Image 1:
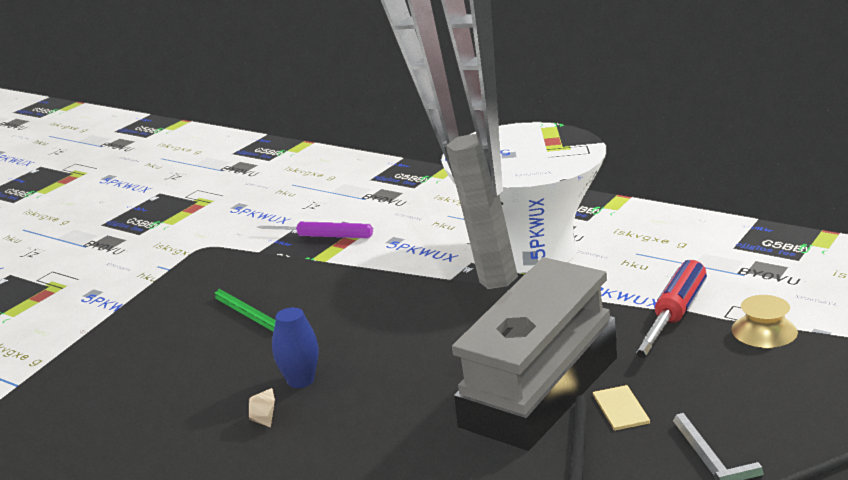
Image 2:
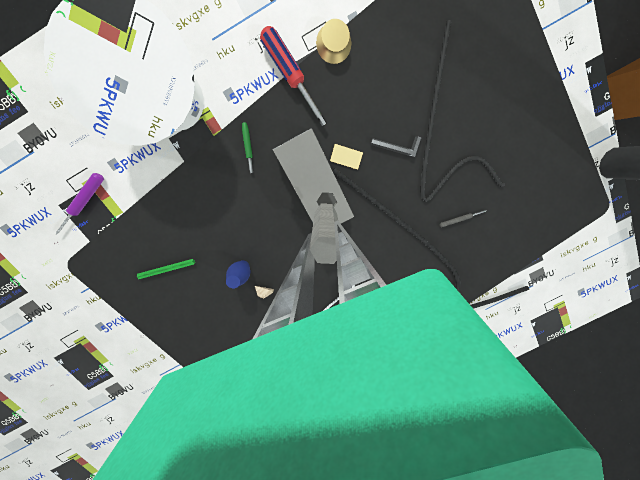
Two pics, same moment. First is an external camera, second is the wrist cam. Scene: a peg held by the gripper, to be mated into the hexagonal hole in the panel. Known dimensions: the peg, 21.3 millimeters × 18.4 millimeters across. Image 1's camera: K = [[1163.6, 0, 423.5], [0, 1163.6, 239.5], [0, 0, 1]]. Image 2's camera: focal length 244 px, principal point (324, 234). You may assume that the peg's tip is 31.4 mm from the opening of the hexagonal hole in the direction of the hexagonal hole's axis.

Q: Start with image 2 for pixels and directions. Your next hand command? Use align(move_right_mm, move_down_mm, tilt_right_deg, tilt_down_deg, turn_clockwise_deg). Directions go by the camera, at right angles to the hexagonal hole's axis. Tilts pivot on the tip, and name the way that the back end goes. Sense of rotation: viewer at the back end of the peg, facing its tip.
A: align(4.5, -4.5, 6, -3, 0)
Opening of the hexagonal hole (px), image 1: (516, 327)
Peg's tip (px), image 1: (498, 279)
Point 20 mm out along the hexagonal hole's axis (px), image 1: (512, 297)
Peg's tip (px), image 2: (325, 213)
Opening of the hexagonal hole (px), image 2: (327, 201)
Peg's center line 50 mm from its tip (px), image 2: (326, 232)
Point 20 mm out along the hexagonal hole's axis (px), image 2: (329, 205)
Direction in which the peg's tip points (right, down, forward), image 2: [0.00, -0.37, 0.93]
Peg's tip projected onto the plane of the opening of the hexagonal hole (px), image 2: (322, 206)
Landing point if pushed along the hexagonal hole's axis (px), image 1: (504, 326)

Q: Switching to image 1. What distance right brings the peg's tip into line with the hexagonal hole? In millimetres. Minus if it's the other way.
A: +6

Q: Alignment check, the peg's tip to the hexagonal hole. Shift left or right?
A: Right
